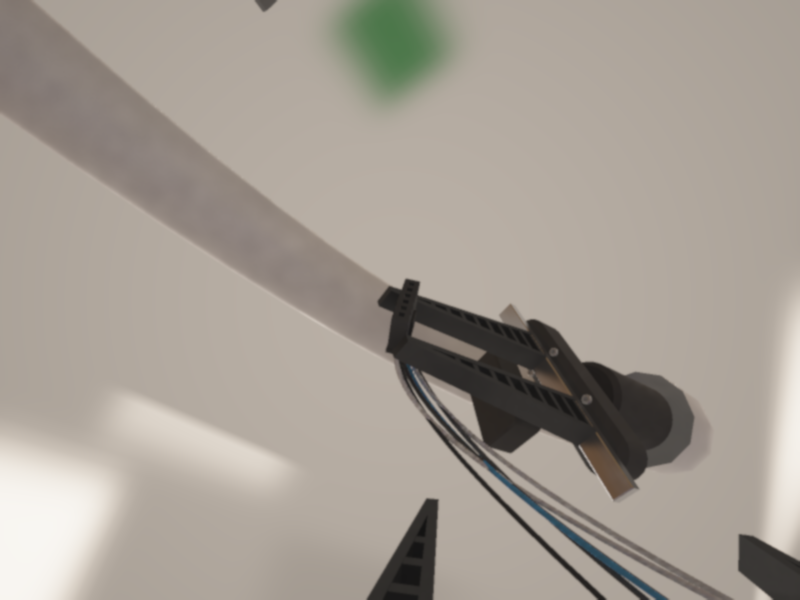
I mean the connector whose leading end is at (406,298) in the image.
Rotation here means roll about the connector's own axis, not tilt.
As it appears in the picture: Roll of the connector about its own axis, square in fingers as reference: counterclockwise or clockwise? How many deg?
25° clockwise

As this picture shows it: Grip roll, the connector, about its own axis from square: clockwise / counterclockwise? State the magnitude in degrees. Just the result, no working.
25° clockwise
